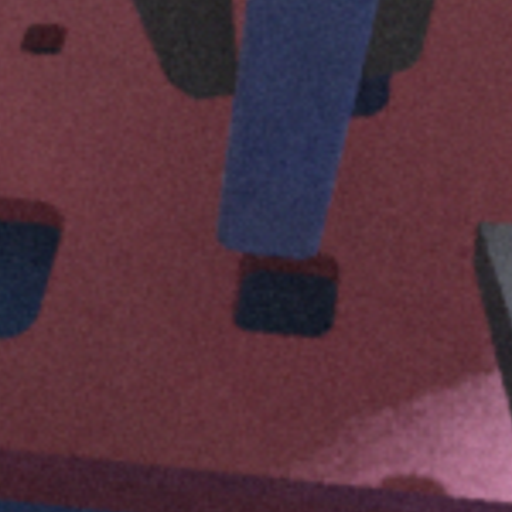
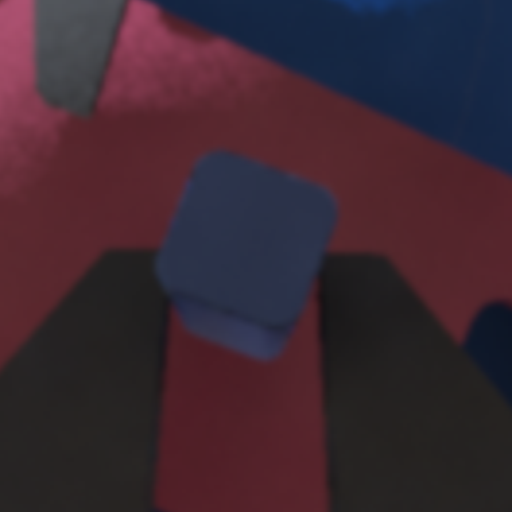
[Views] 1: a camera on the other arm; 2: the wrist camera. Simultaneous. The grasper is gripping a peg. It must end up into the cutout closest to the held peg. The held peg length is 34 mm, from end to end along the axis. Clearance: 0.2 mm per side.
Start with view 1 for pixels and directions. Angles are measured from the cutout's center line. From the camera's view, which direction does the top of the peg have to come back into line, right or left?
Left
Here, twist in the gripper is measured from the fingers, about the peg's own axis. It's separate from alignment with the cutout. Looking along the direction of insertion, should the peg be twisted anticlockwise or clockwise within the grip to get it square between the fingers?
anticlockwise
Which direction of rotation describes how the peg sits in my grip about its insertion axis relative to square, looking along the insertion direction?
Clockwise
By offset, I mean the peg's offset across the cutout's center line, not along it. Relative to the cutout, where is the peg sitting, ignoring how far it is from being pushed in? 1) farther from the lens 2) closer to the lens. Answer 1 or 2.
1
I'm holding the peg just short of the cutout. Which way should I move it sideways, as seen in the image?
Right.
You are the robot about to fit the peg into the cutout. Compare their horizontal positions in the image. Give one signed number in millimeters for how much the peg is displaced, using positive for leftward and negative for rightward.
+1.3 mm
